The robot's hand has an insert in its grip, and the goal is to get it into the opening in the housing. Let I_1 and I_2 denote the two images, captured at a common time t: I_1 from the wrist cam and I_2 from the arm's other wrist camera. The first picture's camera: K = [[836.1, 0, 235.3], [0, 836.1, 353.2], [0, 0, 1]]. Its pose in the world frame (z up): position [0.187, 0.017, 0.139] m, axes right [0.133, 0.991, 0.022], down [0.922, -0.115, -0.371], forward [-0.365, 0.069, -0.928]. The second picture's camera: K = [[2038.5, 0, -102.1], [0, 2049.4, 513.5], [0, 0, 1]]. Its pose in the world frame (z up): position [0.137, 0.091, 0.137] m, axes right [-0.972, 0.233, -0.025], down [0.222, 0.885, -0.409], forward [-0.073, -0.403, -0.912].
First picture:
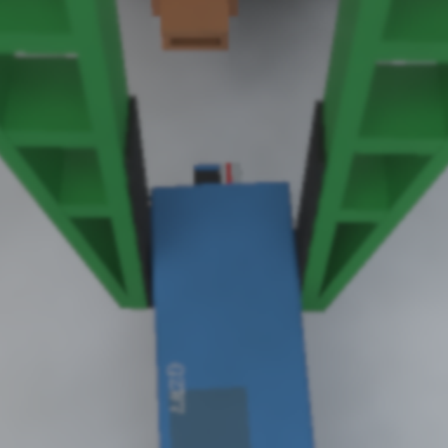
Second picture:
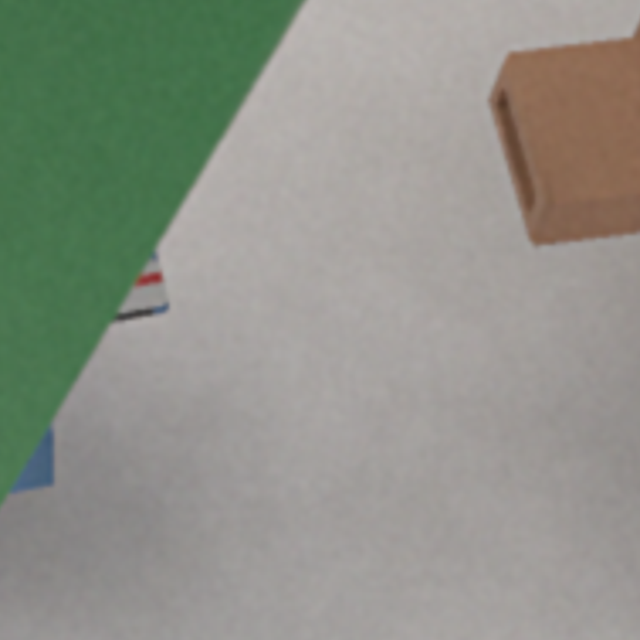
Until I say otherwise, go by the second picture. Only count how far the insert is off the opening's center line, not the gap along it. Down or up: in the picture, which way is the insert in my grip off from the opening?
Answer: down

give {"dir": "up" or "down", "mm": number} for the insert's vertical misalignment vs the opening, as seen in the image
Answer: {"dir": "down", "mm": 4.0}

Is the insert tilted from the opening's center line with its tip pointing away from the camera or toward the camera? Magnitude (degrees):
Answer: Toward, 1.6°

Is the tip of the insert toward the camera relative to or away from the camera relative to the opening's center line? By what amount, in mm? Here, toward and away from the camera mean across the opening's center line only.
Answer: 0.0 mm

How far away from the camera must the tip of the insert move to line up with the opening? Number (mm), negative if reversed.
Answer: 0.0
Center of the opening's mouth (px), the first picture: (194, 41)
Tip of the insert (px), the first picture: (216, 165)
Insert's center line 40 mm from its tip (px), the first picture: (231, 398)
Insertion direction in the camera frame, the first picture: [-0.02, -0.93, 0.37]
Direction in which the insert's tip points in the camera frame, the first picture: [-0.06, -0.95, 0.31]
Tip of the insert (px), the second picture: (156, 256)
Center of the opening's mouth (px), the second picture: (515, 149)
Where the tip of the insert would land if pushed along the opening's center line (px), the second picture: (520, 211)
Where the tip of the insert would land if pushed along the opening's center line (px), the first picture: (214, 50)
